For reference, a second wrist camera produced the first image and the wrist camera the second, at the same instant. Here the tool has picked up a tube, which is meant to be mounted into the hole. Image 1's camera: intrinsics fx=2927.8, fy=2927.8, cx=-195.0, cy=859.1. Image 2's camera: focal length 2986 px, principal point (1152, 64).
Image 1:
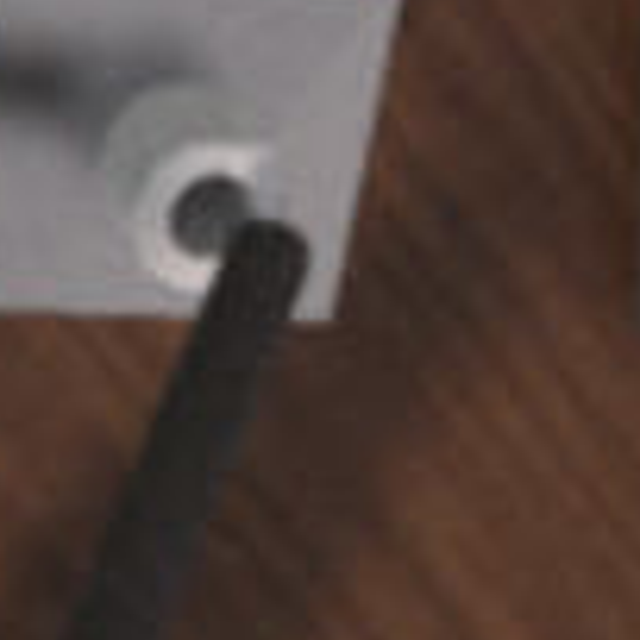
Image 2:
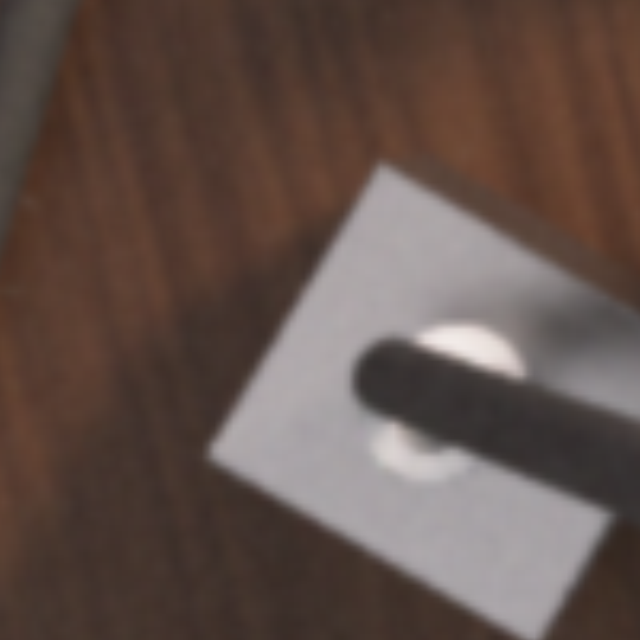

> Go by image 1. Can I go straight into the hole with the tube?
Not yet. Tilt the tube's back end 27° right and 11° up in the image, pivoting on its tip. Shift the tube 3.7 mm left and 2.0 mm up in the image. Then guide it straight in.

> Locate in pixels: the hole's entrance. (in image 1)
(212, 216)

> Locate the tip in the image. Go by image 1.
(268, 255)

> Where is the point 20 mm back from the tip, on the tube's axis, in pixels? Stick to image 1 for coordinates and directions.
(206, 410)

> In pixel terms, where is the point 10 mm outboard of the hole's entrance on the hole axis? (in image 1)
(247, 271)

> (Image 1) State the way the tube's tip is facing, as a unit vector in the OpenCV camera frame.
[0.33, -0.69, 0.65]

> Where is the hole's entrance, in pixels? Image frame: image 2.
(430, 412)

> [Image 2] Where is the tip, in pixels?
(391, 377)

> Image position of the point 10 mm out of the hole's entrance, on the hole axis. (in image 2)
(405, 428)

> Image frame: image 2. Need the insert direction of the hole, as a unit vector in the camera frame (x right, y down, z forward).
[-0.05, -0.01, 1.00]

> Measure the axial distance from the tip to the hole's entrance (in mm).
3.3

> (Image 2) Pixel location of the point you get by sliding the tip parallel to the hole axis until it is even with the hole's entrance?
(399, 372)

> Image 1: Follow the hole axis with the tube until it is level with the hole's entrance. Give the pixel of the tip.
(257, 238)

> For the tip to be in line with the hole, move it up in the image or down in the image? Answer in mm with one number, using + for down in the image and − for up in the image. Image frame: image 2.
3.3

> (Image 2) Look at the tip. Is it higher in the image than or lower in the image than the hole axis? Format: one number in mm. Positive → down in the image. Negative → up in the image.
-3.3
